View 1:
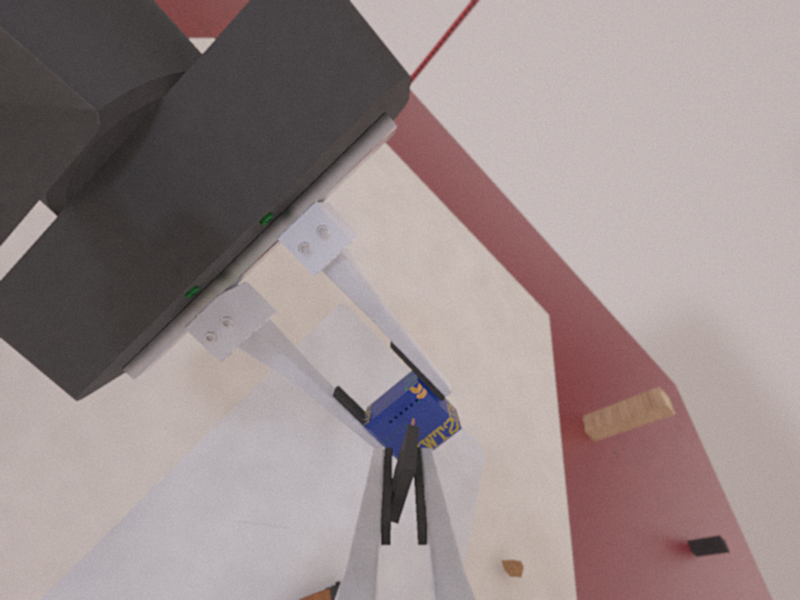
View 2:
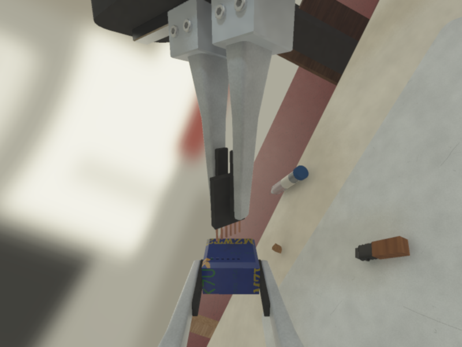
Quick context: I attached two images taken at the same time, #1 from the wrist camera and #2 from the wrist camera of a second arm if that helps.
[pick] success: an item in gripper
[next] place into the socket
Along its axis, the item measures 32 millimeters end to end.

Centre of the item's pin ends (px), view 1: (408, 436)
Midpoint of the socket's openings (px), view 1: (403, 411)
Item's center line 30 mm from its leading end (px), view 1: (401, 491)
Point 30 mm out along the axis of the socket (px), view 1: (405, 464)
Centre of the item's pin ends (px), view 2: (228, 236)
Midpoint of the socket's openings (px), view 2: (225, 258)
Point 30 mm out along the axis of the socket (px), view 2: (224, 199)
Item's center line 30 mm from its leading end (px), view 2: (228, 179)
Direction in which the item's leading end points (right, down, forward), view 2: [0.01, 0.93, 0.36]
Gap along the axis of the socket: 10 mm
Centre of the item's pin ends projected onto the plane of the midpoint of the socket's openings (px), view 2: (228, 254)
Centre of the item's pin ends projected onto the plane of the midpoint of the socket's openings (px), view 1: (407, 421)
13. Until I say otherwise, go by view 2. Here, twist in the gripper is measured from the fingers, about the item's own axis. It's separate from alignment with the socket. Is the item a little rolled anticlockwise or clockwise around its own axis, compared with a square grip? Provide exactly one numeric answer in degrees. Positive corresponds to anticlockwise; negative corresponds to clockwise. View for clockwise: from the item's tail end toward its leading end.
-17
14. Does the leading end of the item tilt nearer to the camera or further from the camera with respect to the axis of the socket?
Further
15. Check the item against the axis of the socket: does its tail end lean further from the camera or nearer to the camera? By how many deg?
Nearer, 7°
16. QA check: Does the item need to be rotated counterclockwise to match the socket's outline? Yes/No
No
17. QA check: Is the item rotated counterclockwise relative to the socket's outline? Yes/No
Yes
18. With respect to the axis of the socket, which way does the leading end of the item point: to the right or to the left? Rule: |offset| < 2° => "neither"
neither
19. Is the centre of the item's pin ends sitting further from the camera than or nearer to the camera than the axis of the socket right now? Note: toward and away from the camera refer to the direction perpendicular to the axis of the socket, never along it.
Further
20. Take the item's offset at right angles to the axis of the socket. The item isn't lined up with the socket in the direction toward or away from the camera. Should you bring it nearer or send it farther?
Nearer
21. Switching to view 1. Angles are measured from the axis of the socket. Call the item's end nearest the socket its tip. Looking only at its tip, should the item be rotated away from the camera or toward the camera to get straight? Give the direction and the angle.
Toward the camera, 6°
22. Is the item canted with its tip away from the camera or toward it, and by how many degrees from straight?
Tip away from the camera, 6°
